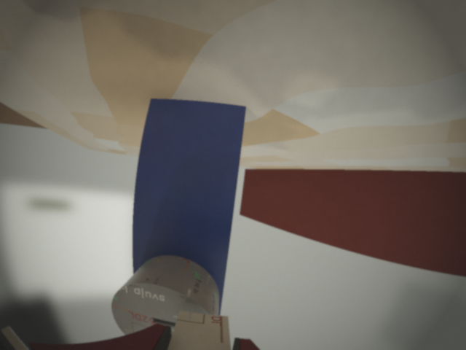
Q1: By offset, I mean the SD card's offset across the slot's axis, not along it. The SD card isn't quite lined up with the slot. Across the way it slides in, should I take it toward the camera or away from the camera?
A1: away
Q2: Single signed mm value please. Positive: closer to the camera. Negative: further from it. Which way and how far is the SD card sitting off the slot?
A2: 16.3
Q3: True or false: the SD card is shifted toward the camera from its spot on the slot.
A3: True
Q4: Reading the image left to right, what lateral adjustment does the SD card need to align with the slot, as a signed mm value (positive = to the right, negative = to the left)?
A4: -13.7 mm
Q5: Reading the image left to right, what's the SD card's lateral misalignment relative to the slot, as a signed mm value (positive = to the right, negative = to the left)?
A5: +13.7 mm
